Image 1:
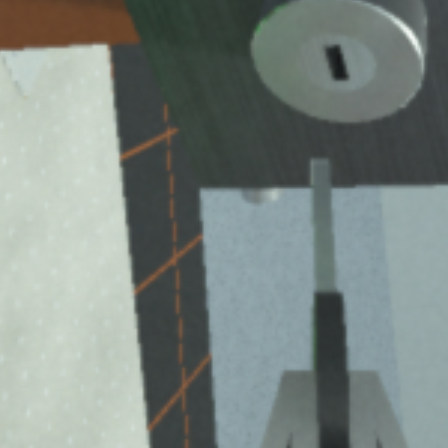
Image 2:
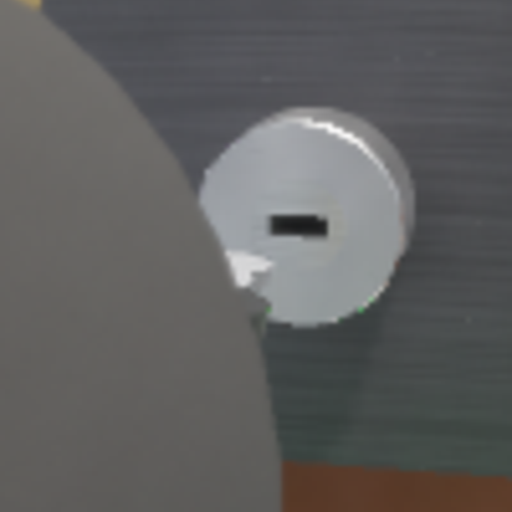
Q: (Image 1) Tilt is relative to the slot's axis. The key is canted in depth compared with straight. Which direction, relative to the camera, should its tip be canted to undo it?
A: Toward the camera
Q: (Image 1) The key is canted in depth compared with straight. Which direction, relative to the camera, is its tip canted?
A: Away from the camera
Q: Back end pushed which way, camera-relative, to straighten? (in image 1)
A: Away from the camera.
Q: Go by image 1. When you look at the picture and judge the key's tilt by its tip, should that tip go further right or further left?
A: The tip should go further right.
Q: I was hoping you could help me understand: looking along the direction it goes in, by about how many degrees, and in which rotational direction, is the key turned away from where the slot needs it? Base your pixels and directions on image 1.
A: 14° clockwise
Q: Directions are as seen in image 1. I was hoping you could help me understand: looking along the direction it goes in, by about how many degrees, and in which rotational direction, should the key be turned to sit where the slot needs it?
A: 14° counterclockwise
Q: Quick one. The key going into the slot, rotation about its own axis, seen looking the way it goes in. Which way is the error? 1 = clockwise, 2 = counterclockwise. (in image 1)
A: 1
